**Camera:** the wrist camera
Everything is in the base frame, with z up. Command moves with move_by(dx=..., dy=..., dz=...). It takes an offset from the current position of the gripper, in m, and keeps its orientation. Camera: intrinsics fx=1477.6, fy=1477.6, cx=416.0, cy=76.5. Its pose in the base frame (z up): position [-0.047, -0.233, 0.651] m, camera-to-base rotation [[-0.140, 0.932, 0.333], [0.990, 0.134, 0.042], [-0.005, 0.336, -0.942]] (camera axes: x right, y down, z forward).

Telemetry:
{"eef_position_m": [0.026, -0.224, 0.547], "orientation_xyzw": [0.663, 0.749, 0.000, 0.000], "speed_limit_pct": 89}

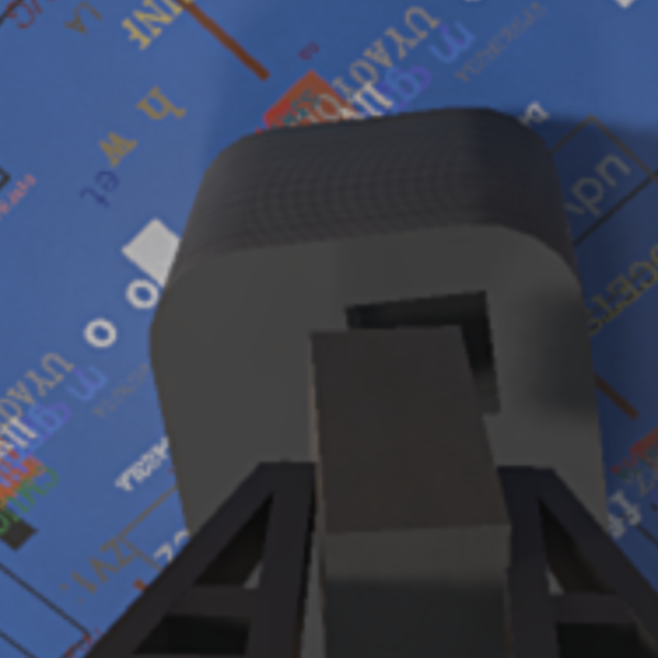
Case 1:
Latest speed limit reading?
89%
